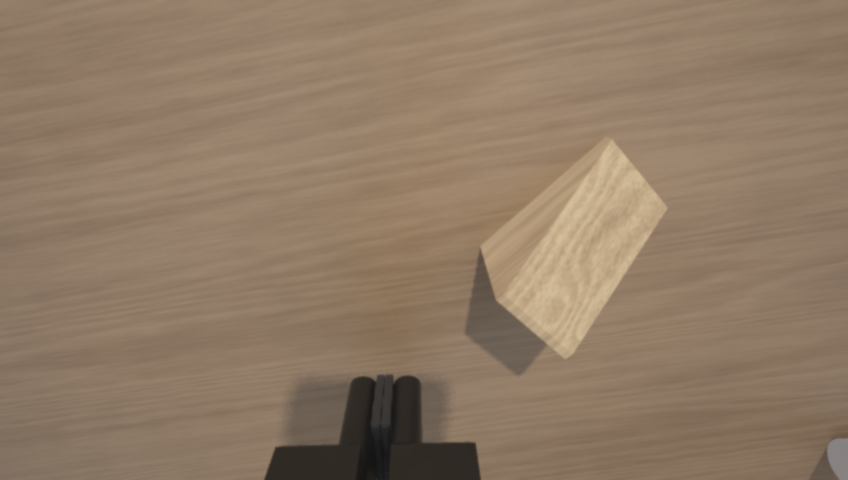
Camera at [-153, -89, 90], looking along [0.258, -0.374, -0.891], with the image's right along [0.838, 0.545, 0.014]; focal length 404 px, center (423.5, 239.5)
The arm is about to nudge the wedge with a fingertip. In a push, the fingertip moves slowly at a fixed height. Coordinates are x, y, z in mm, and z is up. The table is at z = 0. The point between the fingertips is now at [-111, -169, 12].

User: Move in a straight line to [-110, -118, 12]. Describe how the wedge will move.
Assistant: It slides, and turns clockwise by about 30° (seen from above).

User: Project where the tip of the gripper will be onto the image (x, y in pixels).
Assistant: [507, 272]
